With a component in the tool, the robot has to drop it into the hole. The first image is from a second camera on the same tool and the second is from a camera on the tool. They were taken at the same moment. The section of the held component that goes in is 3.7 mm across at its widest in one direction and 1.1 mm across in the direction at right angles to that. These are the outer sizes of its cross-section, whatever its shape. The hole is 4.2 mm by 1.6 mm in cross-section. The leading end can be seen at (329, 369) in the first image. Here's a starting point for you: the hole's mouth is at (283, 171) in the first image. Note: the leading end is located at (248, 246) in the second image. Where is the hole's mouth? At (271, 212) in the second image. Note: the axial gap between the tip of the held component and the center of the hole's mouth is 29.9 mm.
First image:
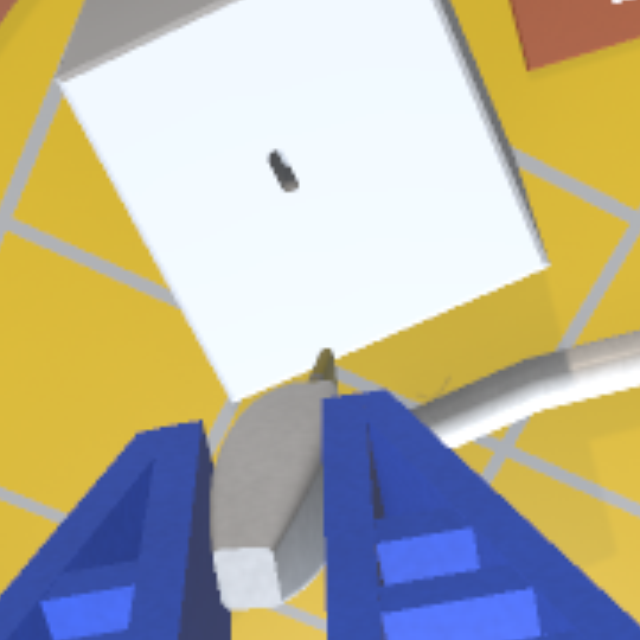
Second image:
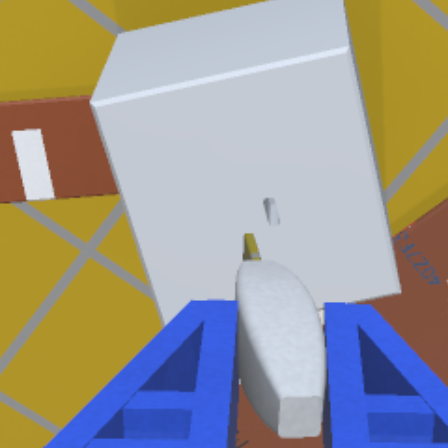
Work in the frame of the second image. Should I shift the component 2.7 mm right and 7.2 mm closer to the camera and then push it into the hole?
No. That move goes the wrong way. Tilt the component's back end 9° left and 3° closer to the camera, pivoting on its leading end. Twist it 17° counterclockwise, as seen from its back end. Shift the component 2.7 mm right and 7.2 mm farther from the camera. Then push it straight in.
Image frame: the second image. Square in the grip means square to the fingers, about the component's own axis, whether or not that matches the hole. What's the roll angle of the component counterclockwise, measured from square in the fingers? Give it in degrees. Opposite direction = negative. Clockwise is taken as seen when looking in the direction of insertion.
-3
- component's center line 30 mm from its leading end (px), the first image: (263, 537)
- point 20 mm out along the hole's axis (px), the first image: (282, 247)
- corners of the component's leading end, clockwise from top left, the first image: (319, 348), (332, 347), (338, 389), (325, 390)
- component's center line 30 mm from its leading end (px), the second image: (290, 383)
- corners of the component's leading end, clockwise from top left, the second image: (243, 232), (253, 232), (252, 261), (242, 261)
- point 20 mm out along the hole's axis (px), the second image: (269, 271)
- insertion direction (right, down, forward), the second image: [-0.07, -0.54, 0.84]
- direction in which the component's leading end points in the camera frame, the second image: [-0.22, -0.58, 0.78]
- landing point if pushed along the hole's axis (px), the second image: (253, 159)
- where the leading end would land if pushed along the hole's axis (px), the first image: (323, 241)
